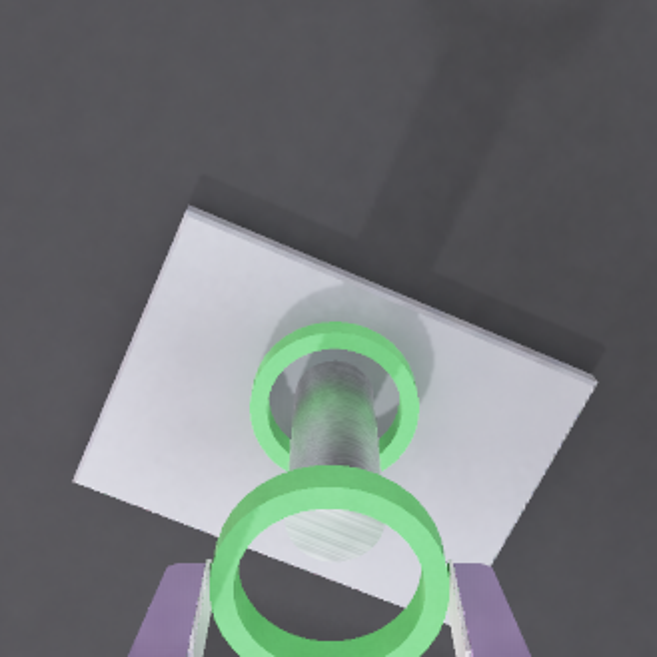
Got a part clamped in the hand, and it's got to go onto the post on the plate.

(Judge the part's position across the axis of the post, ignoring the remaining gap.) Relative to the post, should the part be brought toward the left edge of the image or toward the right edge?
It should be brought toward the right edge.
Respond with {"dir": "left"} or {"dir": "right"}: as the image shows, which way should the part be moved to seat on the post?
{"dir": "right"}
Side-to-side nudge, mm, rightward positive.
0.8 mm
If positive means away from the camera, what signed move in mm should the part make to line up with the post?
+0.7 mm
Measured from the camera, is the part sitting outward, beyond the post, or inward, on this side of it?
Inward
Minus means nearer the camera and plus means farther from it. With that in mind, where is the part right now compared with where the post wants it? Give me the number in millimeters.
-0.7 mm
